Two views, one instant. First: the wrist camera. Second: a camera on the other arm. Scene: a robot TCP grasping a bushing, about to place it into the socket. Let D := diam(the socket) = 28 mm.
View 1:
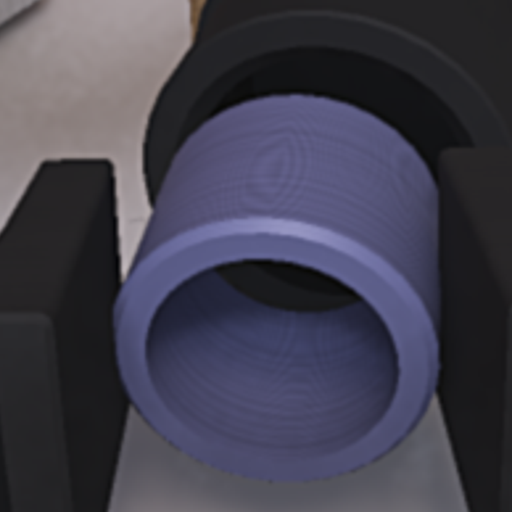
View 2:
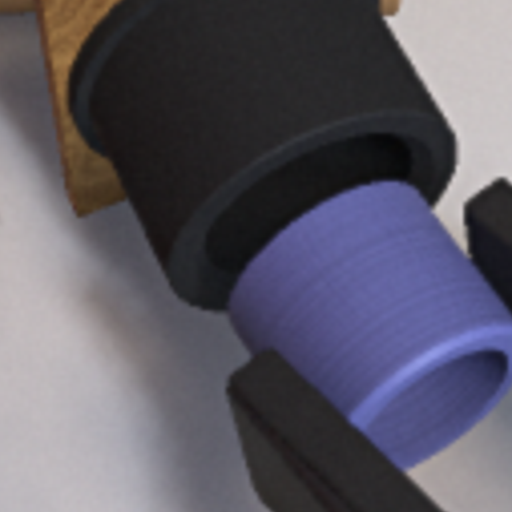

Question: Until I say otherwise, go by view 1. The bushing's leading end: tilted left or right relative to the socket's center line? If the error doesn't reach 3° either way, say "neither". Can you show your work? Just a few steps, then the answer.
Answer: Leading end at [300, 223]
20 mm back along its center line: [274, 347]
If it were straight, that would be at [249, 349]
The difference has a component of 23.2 px right
At about 11.94 px/mm, that's 23.2 / 11.94 = 1.9 mm
Its rear end leans asin(1.9 / 20) = 5° that way, so its leading end points left
Final answer: left
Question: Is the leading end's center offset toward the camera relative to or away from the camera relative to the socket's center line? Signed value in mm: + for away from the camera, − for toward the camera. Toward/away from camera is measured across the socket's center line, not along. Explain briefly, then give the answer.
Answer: View 1: leading end at [300, 223], socket at [327, 192]
View 2: leading end at [326, 261], socket at [316, 217]
Let g be the gap along the axis, d the offset away from view 1's camera, and s the offset to the right in view 1
s ≈ -1.3 mm
In view 1 it looks 3.7 mm out along the axis: 0.55 g + 0.84 d + 0.01 s = 3.7
In view 2 it looks 5.1 mm out along the axis: 0.89 g + 0.37 d + 0.25 s = 5.1
Solving: g = 5.9 mm, d = 0.6 mm
Final answer: 0.6
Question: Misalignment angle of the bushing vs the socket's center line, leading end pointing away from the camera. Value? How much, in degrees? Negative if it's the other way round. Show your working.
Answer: Leading end at [300, 223]
20 mm back along its center line: [274, 347]
If it were straight, that would be at [249, 349]
The difference has a component of 9.8 px toward the camera
At about 9.04 px/mm, that's 9.8 / 9.04 = 1.1 mm
Its rear end leans asin(1.1 / 20) = 3° that way, so its leading end points away from the camera
Final answer: 3
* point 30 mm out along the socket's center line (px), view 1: [253, 380]
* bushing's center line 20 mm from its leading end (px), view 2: [420, 393]
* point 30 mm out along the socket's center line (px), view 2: [432, 428]
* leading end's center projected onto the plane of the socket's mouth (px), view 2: [305, 223]
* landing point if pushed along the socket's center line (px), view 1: [313, 193]
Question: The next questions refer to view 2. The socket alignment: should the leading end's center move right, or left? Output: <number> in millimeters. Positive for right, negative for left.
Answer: 1.5
